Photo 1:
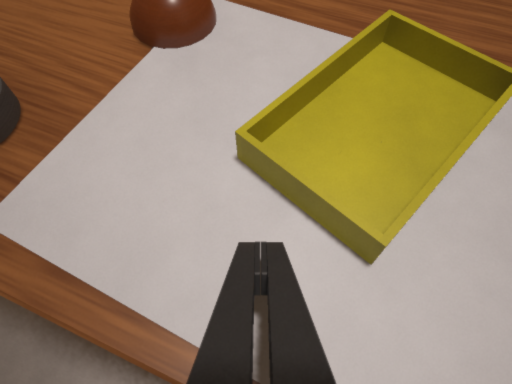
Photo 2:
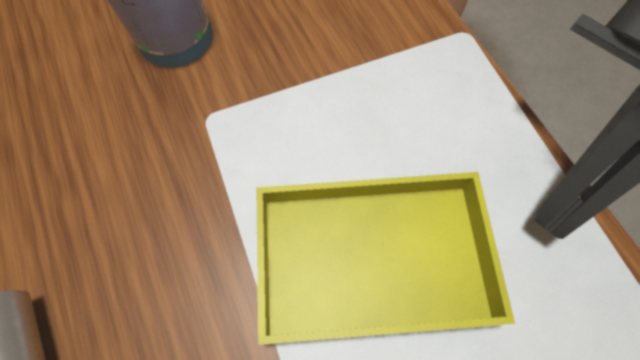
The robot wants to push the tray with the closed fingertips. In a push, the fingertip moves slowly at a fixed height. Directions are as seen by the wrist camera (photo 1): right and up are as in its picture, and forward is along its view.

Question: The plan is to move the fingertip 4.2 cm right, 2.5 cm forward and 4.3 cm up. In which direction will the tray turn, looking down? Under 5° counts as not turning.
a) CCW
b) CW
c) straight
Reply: c

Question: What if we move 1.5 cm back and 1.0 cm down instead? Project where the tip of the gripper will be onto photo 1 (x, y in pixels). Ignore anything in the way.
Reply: (261, 283)

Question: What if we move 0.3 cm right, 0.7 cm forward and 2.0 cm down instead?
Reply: (266, 293)

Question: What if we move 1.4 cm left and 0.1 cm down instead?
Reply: (229, 252)
